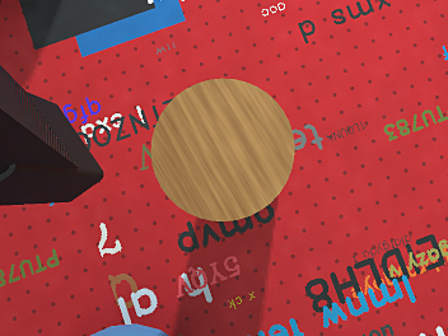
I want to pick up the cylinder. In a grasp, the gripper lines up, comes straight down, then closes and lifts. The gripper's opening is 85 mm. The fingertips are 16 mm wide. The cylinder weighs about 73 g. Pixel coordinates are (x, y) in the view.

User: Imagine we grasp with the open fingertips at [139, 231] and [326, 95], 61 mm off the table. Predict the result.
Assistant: It's held firmly, and lifts cleanly.
